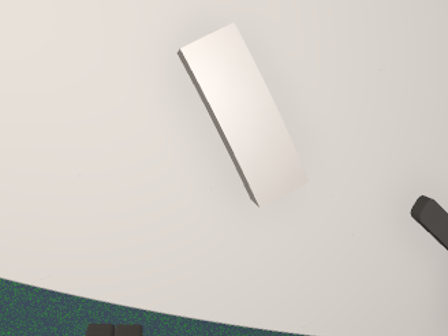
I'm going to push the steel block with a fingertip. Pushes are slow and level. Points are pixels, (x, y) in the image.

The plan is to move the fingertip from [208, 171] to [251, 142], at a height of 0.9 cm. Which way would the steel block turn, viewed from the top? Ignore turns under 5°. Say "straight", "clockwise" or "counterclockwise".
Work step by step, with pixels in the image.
In the image, it goes mostly right.
The center of mass is at [244, 115].
The push's line passes below the center of mass.
Pushing right, below the center of mass, turns it counterclockwise.
Answer: counterclockwise
